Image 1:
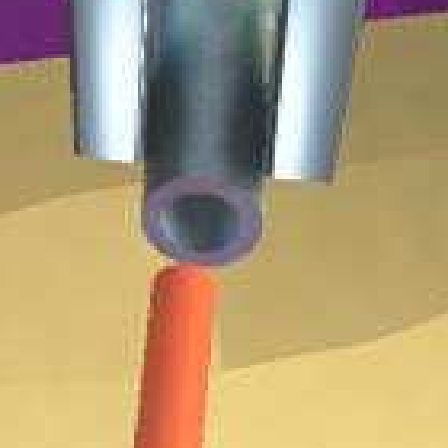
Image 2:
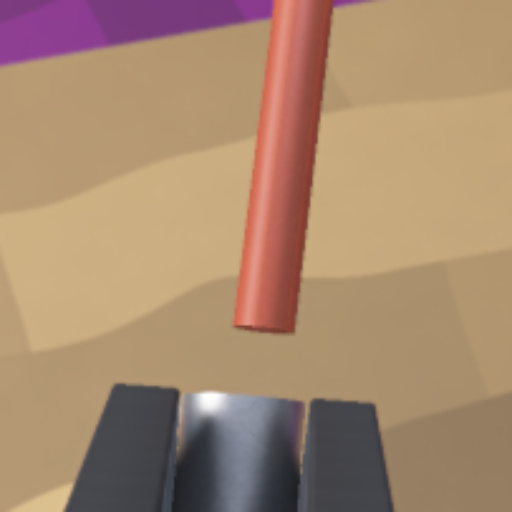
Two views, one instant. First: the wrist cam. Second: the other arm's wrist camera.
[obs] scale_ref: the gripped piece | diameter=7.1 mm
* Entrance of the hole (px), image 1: (201, 223)
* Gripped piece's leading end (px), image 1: (184, 287)
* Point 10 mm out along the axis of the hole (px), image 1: (198, 292)
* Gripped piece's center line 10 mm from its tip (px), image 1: (177, 357)
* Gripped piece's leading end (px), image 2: (263, 330)
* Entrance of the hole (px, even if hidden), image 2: (244, 399)
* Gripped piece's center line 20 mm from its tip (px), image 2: (284, 160)
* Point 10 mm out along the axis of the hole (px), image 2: (251, 310)
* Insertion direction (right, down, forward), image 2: [-0.06, 0.98, -0.21]
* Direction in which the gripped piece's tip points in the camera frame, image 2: [-0.10, 0.98, -0.18]
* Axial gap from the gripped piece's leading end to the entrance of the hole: 8.1 mm
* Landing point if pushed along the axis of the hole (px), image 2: (257, 401)
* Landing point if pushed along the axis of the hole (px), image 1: (187, 231)
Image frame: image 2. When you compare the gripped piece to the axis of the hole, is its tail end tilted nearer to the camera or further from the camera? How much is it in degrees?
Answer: Nearer, 2°
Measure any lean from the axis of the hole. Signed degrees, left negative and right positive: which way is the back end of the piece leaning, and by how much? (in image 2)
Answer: +2°
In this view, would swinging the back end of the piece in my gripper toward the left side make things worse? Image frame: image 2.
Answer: No
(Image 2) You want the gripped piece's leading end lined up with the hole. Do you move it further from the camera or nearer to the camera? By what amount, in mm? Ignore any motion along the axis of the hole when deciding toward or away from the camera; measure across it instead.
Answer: Nearer, 1.5 mm
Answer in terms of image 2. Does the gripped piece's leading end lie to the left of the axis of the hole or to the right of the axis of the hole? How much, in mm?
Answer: Right, 1.5 mm
